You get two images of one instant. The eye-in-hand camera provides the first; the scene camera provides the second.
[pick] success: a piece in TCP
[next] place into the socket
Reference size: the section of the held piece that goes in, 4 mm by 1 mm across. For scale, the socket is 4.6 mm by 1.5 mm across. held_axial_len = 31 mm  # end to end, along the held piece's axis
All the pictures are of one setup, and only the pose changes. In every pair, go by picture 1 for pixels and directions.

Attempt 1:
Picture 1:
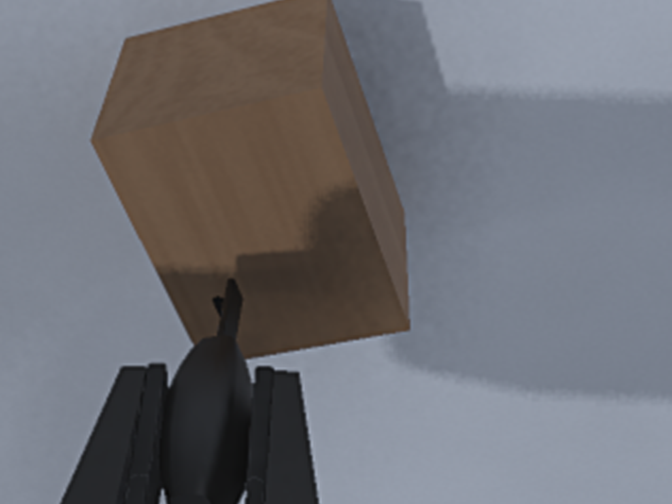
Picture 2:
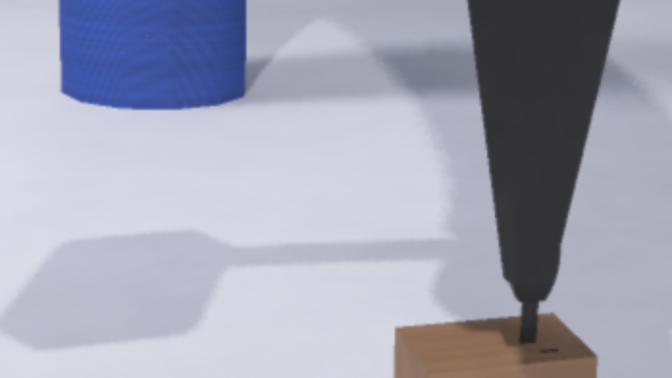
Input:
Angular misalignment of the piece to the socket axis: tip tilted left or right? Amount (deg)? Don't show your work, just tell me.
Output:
2° right
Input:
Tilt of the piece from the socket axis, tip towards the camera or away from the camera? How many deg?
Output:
1° towards
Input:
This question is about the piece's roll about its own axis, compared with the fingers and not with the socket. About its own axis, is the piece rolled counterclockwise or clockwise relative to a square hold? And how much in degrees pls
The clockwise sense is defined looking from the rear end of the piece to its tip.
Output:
18° counterclockwise
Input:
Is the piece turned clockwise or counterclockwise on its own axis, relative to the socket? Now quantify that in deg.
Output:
0°
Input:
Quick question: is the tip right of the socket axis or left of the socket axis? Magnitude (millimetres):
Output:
1.3 mm right
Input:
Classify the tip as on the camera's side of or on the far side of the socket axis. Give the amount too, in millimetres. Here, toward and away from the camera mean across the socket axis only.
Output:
4.9 mm to the camera's side

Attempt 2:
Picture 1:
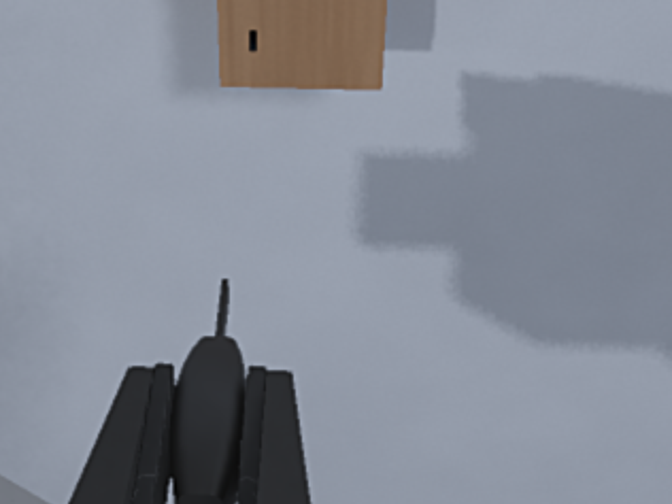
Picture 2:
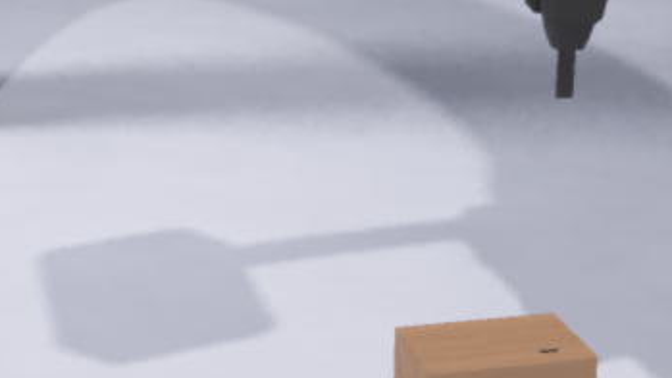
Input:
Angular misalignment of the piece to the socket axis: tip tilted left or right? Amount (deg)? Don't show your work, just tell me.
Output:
0°
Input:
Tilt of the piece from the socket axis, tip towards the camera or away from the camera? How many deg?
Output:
0°
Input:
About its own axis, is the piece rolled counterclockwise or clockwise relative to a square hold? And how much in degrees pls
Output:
0°
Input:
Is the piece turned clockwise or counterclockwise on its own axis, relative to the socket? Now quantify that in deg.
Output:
0°
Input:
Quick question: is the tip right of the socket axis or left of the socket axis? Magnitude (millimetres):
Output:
0.0 mm
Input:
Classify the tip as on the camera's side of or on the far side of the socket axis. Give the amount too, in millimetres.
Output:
0.0 mm

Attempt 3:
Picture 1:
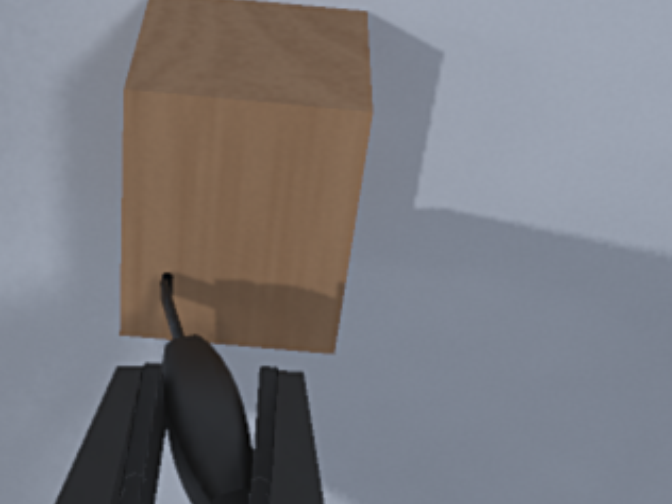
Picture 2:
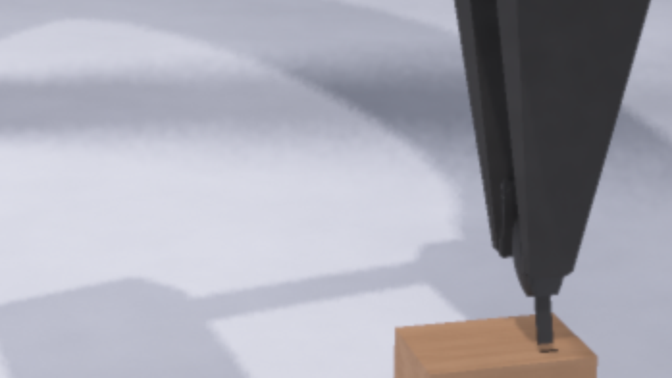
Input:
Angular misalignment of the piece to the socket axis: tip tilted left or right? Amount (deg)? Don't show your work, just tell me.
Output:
20° left
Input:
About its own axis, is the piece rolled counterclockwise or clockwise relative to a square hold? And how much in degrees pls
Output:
0°
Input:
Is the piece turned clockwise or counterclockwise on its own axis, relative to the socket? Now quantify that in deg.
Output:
5° counterclockwise
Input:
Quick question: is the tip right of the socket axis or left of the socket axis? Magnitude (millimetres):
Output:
0.3 mm left
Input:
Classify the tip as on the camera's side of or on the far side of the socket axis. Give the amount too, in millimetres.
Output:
1.0 mm to the camera's side

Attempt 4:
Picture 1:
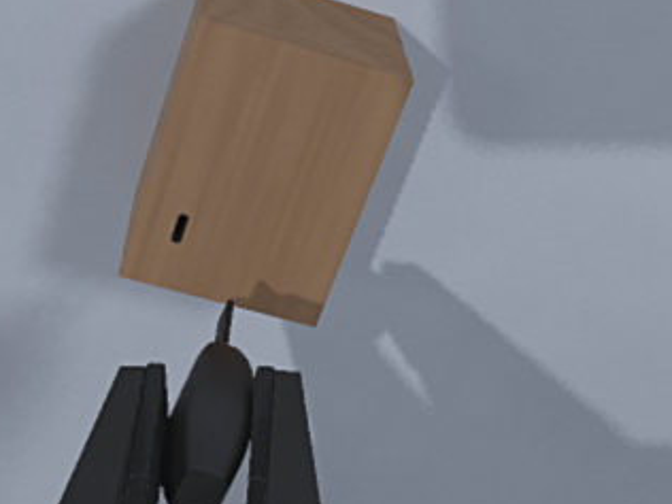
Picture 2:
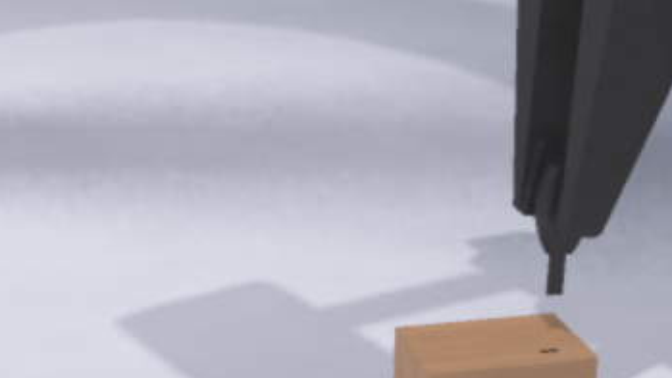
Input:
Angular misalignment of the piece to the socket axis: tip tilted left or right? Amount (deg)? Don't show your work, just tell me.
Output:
3° right
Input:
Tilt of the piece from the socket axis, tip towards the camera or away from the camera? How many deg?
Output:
1° away
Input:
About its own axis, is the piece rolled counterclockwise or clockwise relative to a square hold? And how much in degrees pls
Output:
22° clockwise
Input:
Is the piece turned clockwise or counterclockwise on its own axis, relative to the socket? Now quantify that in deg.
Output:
5° clockwise
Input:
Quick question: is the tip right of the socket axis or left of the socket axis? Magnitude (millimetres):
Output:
6.7 mm right
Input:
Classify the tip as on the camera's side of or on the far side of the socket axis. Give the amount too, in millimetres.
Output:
5.1 mm to the far side

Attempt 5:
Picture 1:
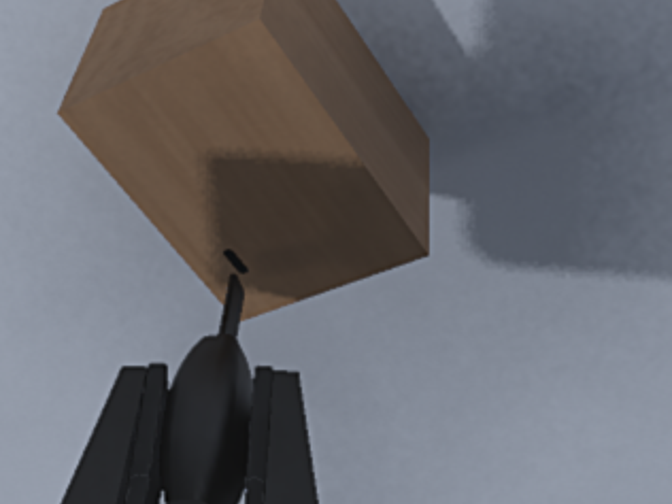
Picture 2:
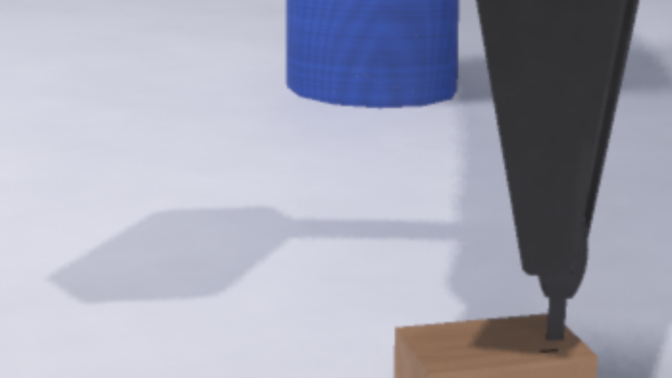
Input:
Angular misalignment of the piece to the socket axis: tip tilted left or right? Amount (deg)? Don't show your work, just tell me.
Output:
0°
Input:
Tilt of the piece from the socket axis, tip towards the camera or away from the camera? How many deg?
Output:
1° towards
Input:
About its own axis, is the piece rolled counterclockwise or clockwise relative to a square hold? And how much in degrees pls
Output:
17° counterclockwise
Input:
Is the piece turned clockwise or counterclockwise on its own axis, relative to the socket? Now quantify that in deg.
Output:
15° clockwise
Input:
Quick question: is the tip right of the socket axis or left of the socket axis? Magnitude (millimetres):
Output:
0.7 mm right
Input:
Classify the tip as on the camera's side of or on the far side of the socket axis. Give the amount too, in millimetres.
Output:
1.0 mm to the far side

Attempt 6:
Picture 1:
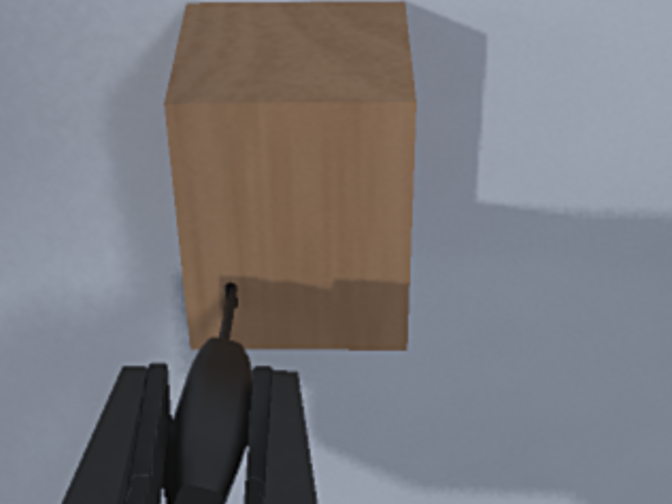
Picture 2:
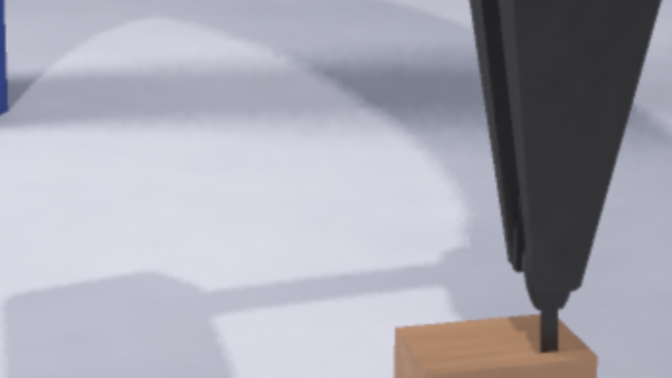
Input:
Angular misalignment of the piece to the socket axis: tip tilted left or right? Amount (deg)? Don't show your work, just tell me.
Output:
2° right
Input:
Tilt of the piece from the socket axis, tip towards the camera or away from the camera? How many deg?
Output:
4° away
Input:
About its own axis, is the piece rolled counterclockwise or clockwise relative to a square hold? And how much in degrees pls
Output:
16° clockwise
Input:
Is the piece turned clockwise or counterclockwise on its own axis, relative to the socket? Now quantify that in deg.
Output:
18° clockwise
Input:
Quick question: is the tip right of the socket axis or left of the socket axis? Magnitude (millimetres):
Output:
0.0 mm
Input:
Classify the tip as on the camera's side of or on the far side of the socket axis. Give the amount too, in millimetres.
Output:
0.0 mm
